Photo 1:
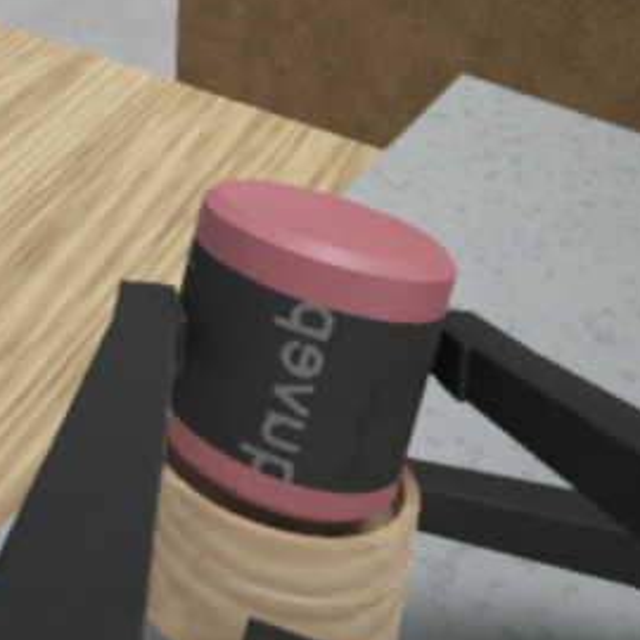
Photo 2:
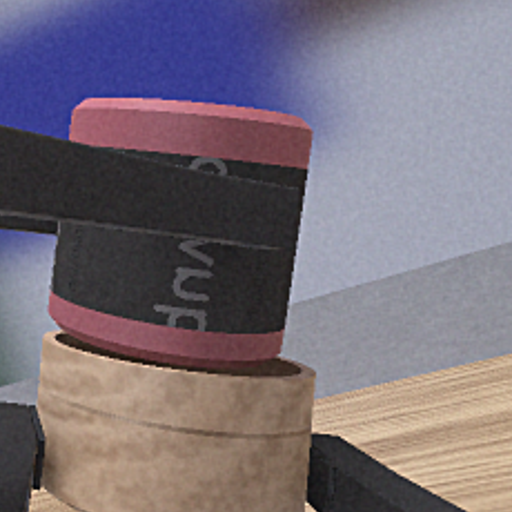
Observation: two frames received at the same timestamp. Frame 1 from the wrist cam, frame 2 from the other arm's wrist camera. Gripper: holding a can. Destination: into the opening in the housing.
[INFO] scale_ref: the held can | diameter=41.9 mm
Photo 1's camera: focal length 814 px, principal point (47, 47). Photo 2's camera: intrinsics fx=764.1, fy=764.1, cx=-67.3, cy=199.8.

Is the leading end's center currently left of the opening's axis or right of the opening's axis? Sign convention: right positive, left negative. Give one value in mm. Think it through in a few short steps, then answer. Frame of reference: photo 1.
Leading end at (267, 445), opening at (274, 451)
Gap along the axis ≈ 2.1 mm
Pushed straight in, it lands at (265, 456)
Its miss has a component of 8.2 px left
Scale that way ≈ 6.03 px/mm
Offset = 8.2 / 6.03 = 1.4 mm
So: -1.4
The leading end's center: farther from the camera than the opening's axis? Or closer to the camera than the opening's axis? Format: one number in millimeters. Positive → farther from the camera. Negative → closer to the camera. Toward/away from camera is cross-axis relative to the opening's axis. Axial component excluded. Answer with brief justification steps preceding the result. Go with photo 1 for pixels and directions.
Photo 1: leading end at (267, 445), opening at (274, 451)
Photo 2: leading end at (158, 337), opening at (172, 350)
Let g be the gap along the axis, d the offset away from photo 1's camera, and s the offset to the right in photo 1
s ≈ -1.4 mm
In photo 1 it looks 0.6 mm out along the axis: 0.87 g + 0.49 d = 0.6
In photo 2 it looks -2.7 mm across the axis (right is positive): 0.98 d + 0.17 s = -2.7
Solving: g = 2.1 mm, d = -2.5 mm
So: -2.5
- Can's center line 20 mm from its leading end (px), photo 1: (295, 339)
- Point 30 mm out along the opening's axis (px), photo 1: (298, 290)
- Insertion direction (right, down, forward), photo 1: [-0.11, 0.99, 0.10]
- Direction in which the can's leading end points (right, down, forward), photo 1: [-0.21, 0.97, 0.11]
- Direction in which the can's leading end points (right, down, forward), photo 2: [-0.11, 0.99, 0.07]
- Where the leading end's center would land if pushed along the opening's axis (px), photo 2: (157, 348)
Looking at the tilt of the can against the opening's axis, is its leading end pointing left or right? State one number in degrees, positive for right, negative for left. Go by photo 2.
-3
